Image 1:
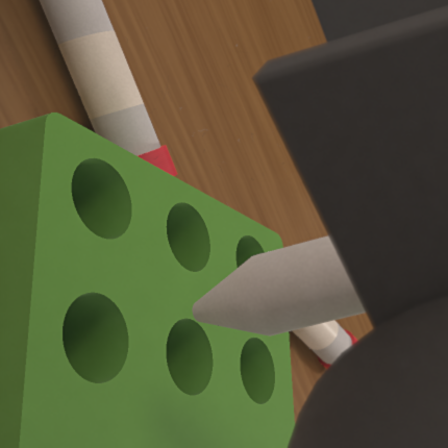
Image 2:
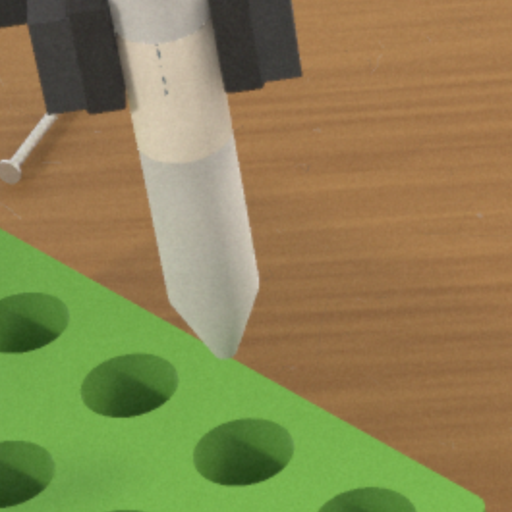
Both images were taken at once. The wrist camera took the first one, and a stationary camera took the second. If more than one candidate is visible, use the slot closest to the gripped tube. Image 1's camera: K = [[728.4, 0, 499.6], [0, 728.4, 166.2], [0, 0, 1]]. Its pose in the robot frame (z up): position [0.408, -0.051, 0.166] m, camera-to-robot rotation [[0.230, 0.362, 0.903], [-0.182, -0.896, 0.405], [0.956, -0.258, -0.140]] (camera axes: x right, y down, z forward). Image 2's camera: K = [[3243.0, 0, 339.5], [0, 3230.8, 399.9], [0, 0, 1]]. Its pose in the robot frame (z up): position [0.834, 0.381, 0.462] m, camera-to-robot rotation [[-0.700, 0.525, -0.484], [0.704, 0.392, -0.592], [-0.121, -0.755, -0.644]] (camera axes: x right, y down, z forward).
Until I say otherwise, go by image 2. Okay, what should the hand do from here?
It's lined up and straight, so slide it straight in.
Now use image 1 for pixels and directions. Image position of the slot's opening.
(97, 337)
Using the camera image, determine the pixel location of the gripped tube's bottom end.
(198, 311)
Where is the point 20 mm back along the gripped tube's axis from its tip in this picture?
(283, 290)
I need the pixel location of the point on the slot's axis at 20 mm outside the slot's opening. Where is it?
(178, 316)
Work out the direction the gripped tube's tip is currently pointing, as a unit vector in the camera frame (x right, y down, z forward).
[-0.96, 0.26, 0.14]
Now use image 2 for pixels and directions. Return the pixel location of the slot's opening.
(243, 451)
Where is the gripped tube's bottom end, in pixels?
(225, 351)
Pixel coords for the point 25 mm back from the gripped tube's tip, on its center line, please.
(206, 249)
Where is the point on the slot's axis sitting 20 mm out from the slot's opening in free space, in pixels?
(228, 374)
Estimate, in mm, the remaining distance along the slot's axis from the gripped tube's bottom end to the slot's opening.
25.1 mm
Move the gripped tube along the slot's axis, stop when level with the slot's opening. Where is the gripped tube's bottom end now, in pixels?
(244, 449)
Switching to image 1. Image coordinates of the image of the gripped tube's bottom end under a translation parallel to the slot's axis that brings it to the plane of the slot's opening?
(95, 338)
